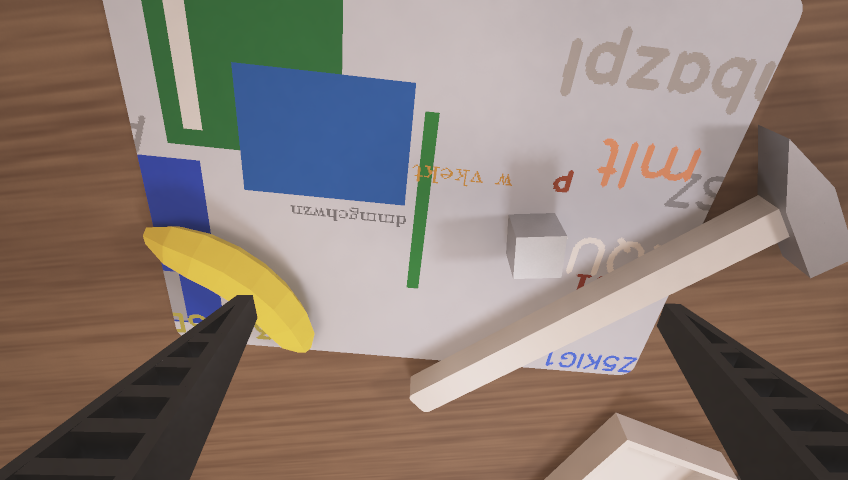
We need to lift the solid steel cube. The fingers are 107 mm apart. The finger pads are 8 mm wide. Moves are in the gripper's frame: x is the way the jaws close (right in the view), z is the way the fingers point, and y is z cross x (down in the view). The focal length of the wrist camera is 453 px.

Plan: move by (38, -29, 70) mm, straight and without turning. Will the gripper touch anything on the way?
No
